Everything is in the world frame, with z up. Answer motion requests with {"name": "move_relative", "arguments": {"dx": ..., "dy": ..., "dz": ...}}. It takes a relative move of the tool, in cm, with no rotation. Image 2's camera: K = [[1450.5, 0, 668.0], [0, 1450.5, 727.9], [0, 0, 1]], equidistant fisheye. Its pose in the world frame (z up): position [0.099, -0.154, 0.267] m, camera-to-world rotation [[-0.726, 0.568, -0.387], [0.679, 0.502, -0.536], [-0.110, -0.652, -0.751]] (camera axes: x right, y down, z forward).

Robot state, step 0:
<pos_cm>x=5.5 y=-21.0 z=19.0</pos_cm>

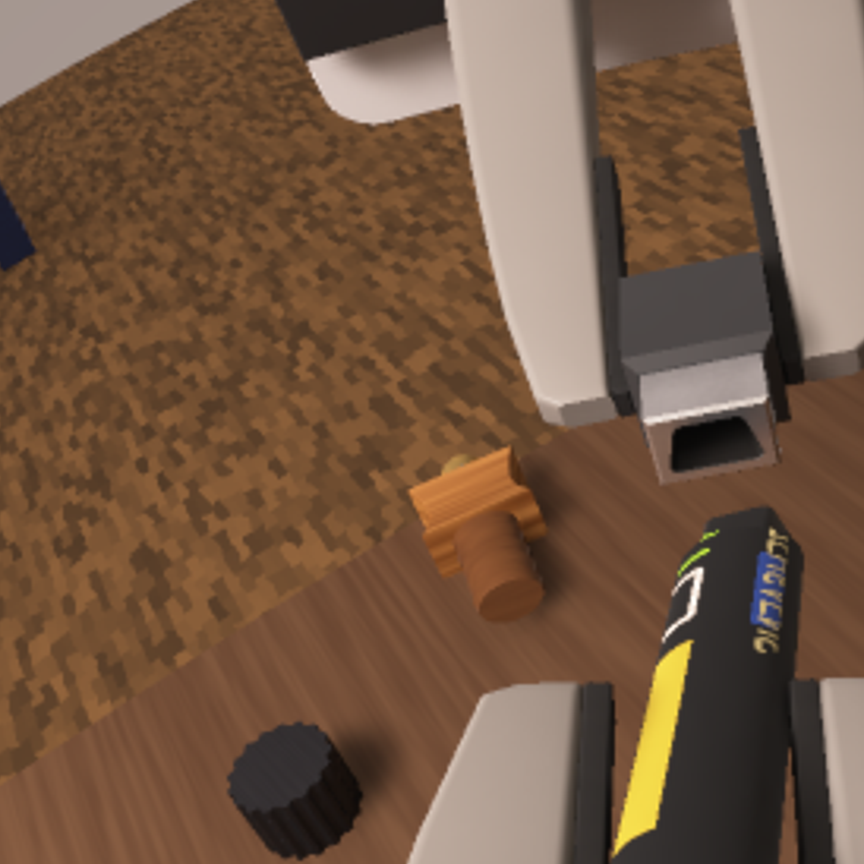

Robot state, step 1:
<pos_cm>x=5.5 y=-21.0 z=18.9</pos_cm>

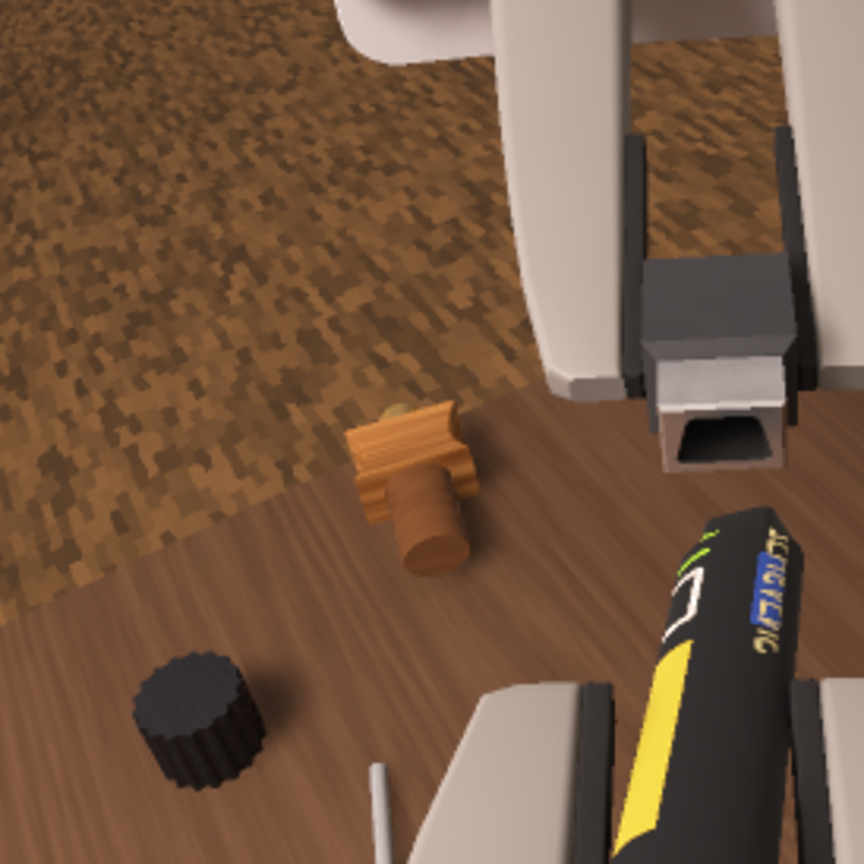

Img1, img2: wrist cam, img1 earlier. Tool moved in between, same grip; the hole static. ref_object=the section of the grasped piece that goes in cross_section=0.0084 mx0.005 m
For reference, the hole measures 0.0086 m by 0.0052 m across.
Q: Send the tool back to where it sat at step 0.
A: {"name": "move_relative", "arguments": {"dx": 0.0, "dy": 0.0, "dz": 0.1}}

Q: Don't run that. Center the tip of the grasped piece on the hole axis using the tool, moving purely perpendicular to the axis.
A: {"name": "move_relative", "arguments": {"dx": 0.1, "dy": -0.1, "dz": 0.5}}
